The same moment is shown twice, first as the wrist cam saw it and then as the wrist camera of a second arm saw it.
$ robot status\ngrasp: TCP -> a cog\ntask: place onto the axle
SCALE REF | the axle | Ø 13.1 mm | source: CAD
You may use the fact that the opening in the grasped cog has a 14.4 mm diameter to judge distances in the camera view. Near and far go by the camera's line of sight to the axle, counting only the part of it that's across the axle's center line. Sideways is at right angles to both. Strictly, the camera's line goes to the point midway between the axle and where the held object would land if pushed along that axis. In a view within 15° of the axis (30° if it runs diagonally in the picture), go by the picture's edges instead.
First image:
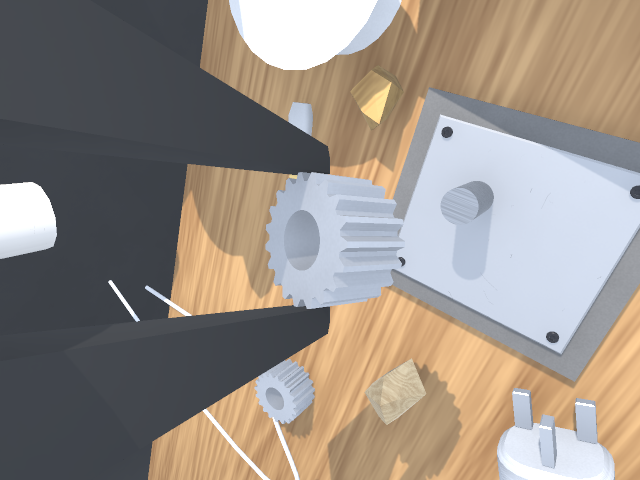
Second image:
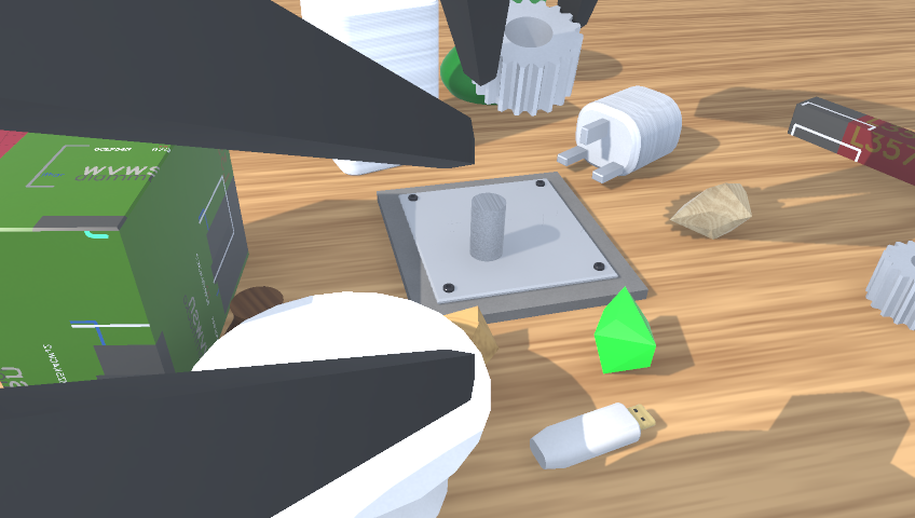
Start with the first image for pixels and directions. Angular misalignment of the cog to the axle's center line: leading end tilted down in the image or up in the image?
down

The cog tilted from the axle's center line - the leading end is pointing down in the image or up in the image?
down

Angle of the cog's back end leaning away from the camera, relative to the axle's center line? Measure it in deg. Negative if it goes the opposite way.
+9.7

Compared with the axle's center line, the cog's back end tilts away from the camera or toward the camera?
away

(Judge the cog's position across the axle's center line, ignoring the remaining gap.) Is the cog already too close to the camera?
No

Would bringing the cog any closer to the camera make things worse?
No
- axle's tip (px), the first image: [459, 206]
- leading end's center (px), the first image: [356, 240]
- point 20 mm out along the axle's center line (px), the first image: [440, 216]
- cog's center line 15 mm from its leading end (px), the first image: [312, 240]
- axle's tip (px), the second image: [488, 201]
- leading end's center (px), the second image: [522, 80]
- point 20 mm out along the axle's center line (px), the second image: [491, 153]
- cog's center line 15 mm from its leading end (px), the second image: [527, 41]
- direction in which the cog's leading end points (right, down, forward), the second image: [-0.02, 0.56, 0.83]
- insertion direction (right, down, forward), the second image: [-0.02, 0.81, 0.58]
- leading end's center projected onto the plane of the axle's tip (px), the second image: [511, 214]
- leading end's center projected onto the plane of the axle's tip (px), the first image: [425, 209]

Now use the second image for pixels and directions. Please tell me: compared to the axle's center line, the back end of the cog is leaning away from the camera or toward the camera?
toward
